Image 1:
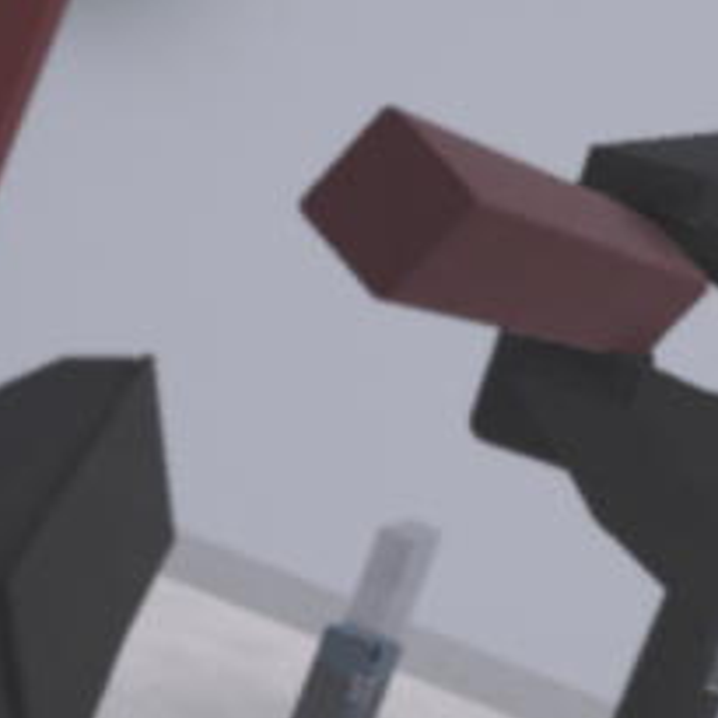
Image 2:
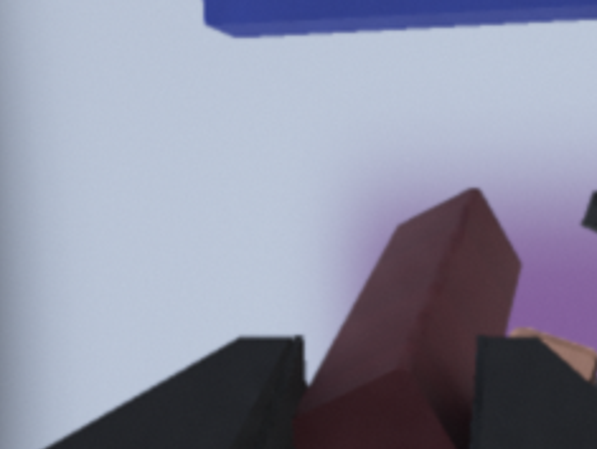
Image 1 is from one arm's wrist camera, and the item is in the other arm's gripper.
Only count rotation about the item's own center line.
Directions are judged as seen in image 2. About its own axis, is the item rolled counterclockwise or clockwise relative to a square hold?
Counterclockwise
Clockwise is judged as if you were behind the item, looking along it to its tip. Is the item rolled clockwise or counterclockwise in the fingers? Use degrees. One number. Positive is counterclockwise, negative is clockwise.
+29
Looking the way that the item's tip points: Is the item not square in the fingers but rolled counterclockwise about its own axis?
Yes
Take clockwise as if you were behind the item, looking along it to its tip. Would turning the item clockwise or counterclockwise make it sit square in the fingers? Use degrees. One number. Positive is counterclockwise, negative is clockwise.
-29
